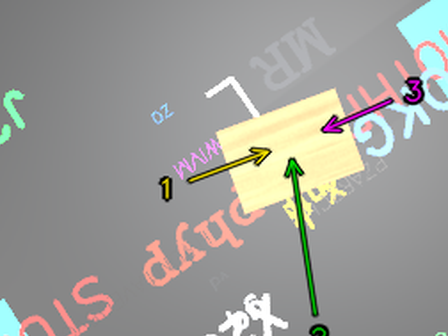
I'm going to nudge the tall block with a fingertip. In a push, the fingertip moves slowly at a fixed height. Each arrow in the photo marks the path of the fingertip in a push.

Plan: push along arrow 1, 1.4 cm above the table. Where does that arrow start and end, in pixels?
From (189, 180) to (267, 151)

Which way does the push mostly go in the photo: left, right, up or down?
right

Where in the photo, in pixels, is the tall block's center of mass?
(290, 146)

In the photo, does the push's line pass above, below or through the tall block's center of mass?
Through it

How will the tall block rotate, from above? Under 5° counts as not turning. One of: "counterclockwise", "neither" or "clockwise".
neither
